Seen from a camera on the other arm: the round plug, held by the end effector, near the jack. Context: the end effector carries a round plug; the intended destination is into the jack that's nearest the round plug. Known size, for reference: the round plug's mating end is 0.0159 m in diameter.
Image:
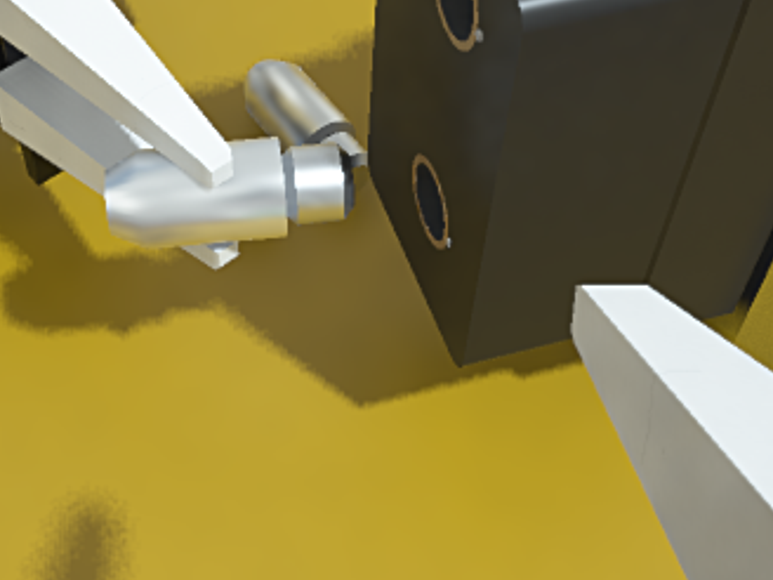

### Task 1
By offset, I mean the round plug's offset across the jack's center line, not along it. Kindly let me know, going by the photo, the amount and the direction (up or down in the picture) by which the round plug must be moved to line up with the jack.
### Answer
Down, 7.8 mm

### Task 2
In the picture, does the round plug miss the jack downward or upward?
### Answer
It misses upward in the picture.

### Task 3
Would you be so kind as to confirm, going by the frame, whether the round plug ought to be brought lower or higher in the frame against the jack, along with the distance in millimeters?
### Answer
Lower, 7.8 mm

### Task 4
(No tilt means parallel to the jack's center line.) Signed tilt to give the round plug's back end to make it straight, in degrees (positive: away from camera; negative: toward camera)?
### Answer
-6°

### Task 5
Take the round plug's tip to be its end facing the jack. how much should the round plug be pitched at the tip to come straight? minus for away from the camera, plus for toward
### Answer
-6°

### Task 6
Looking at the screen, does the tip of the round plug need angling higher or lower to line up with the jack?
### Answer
Higher

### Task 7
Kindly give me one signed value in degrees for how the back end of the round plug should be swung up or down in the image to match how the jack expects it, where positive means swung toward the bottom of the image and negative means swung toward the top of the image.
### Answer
+8°
